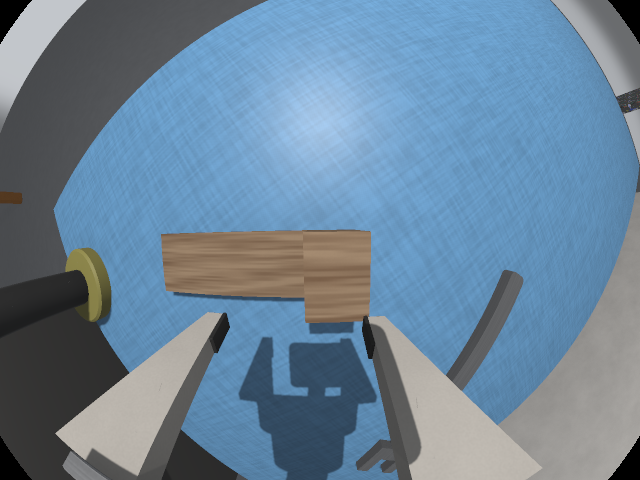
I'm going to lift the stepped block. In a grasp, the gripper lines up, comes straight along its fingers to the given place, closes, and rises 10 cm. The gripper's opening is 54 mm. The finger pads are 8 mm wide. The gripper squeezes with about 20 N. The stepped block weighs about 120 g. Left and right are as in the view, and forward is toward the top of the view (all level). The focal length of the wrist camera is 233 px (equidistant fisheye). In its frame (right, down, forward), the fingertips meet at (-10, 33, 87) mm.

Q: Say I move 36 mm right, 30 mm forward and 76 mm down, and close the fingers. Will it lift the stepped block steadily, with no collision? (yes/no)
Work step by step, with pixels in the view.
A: Open fingertips: (317, 236) and (393, 237)
Their height above the table: 24 mm
Way in: a finger hits the stepped block at (315, 266).
Answer: no
